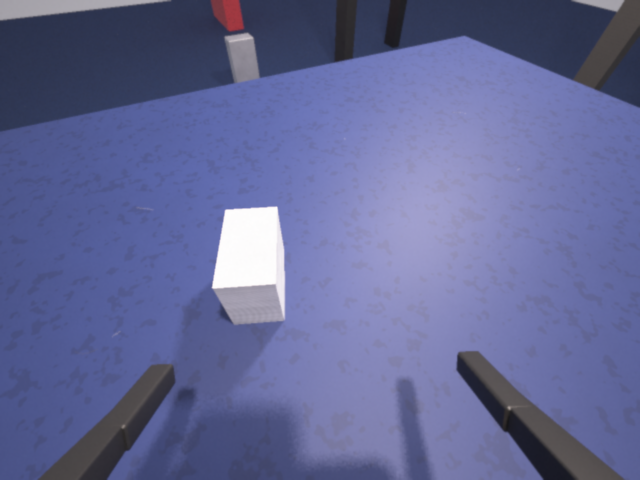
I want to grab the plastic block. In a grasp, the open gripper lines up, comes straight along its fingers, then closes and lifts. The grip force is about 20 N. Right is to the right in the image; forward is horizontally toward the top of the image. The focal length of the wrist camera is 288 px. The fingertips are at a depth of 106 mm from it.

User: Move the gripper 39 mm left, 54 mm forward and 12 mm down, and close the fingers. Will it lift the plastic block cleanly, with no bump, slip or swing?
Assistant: No
